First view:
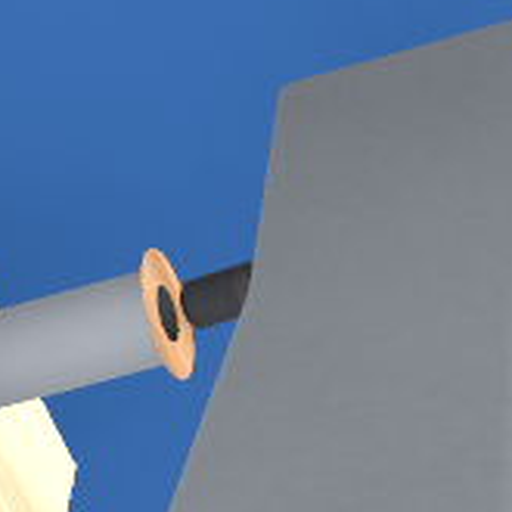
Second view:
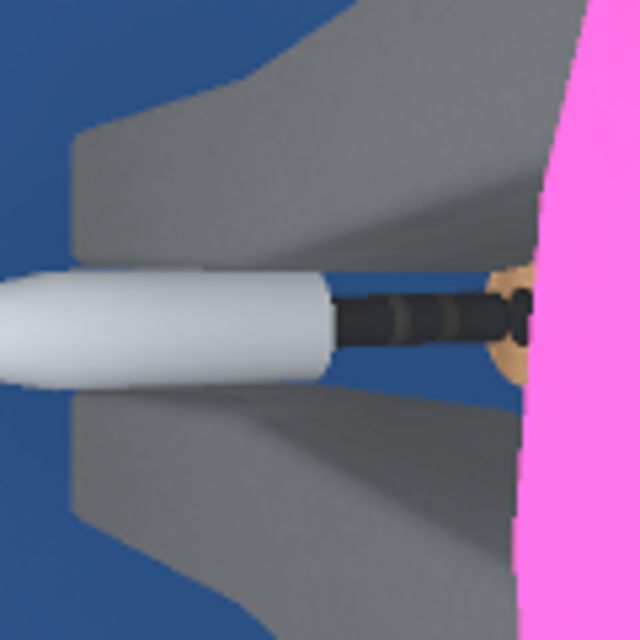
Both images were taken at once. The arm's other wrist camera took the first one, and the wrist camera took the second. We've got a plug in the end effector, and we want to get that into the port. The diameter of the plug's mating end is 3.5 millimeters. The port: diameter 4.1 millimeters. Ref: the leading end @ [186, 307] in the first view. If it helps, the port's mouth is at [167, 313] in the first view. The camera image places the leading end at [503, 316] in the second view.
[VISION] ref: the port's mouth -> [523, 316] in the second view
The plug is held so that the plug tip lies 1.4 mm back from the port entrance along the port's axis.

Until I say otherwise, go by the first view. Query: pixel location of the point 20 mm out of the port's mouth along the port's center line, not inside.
[442, 239]

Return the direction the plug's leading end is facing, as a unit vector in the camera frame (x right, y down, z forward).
[-0.93, 0.31, 0.17]

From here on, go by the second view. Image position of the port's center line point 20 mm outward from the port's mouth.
[246, 318]

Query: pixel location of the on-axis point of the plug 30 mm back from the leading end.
[76, 330]

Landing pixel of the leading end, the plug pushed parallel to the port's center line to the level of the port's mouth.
[522, 316]

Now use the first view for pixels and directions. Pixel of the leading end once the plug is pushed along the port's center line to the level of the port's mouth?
[167, 312]
